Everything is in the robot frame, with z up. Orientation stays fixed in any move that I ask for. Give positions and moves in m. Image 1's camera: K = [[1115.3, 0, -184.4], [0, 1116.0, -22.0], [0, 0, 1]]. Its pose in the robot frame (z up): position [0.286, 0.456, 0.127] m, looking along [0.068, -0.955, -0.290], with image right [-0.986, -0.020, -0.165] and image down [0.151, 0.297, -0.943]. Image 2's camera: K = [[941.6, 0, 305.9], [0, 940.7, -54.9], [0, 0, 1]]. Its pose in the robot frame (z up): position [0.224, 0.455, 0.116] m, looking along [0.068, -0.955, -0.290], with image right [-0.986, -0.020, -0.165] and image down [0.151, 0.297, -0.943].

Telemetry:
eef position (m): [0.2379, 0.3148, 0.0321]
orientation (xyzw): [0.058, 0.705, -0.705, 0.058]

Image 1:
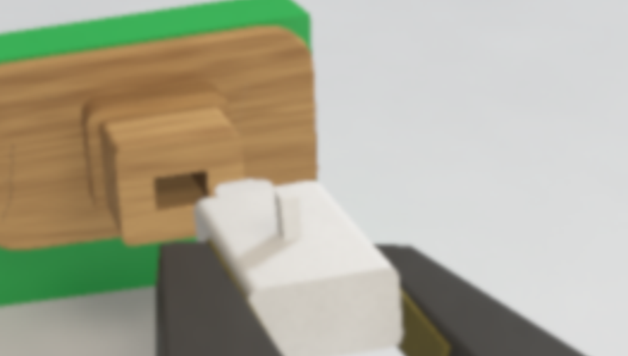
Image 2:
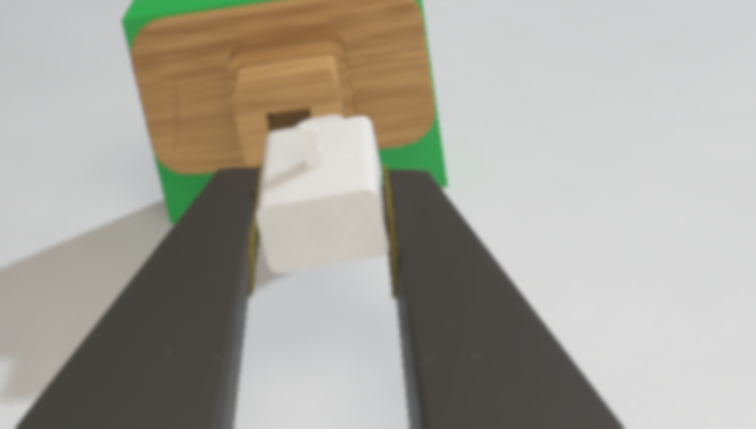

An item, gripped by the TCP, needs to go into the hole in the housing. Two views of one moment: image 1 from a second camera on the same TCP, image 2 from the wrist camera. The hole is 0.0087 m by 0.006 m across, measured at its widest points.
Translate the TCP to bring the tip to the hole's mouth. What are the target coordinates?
[0.2448, 0.3089, 0.0300]
